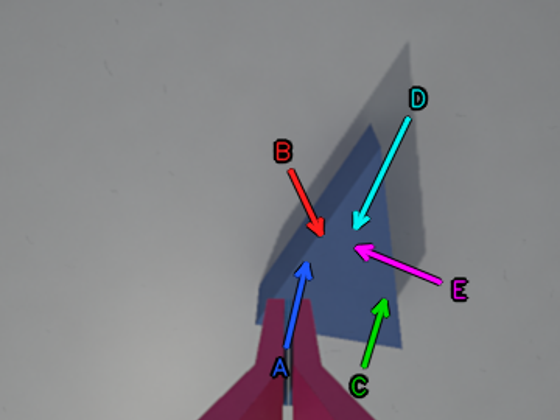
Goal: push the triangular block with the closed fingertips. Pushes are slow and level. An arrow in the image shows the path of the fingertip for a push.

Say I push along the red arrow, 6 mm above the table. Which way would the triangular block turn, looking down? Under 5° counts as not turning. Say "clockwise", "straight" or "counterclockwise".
straight
